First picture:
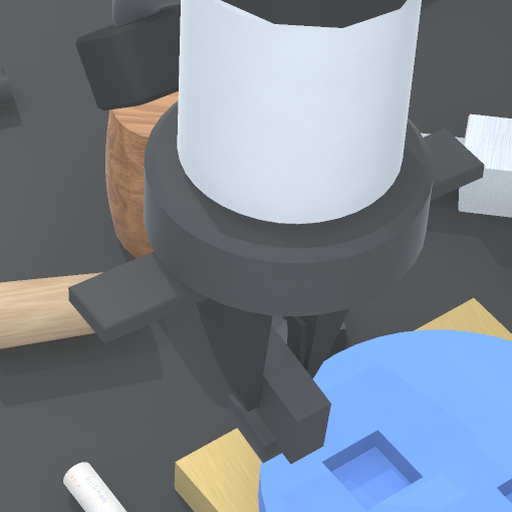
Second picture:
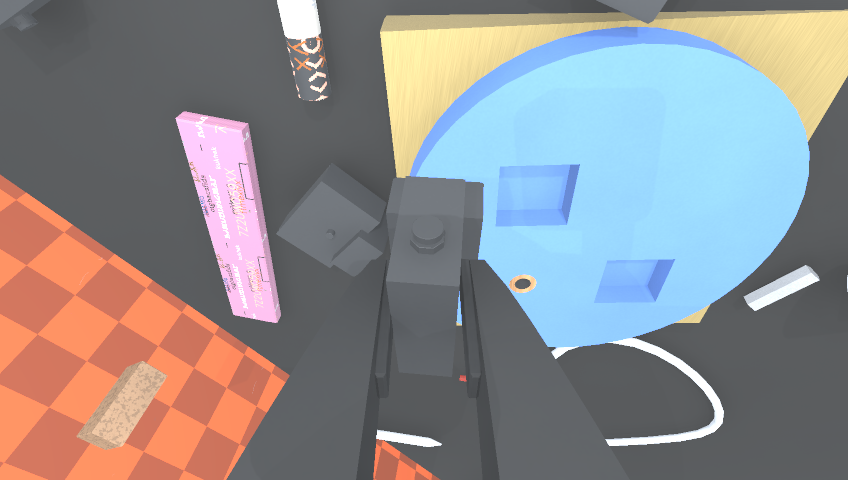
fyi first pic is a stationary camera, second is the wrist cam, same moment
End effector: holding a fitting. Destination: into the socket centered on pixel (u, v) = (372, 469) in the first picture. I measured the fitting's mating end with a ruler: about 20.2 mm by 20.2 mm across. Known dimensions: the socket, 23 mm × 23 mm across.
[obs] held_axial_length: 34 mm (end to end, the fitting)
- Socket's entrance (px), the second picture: (535, 197)
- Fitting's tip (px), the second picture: (438, 209)
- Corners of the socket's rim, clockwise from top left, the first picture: (321, 461), (377, 429), (423, 476), (366, 510)
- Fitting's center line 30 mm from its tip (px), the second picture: (426, 318)
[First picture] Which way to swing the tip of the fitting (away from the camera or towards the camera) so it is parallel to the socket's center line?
Towards
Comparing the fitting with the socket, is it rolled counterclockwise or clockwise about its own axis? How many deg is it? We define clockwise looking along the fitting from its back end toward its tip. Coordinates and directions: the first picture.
Clockwise, 3°
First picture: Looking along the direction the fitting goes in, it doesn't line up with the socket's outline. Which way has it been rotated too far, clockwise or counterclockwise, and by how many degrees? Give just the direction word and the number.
clockwise 3
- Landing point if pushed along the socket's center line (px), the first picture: (267, 476)
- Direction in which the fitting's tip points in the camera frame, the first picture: [-0.08, 0.58, 0.81]
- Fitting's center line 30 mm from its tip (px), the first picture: (279, 374)
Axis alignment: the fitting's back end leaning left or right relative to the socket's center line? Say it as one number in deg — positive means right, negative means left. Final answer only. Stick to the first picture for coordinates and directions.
2
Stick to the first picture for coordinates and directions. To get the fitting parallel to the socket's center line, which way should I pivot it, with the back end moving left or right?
Left
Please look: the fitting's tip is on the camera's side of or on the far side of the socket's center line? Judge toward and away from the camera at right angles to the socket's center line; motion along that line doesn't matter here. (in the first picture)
Camera's side
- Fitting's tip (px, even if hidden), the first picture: (272, 425)
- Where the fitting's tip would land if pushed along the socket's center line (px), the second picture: (438, 153)
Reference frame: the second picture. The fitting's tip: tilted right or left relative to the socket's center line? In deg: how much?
Right, 6°
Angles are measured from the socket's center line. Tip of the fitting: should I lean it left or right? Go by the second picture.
Left.
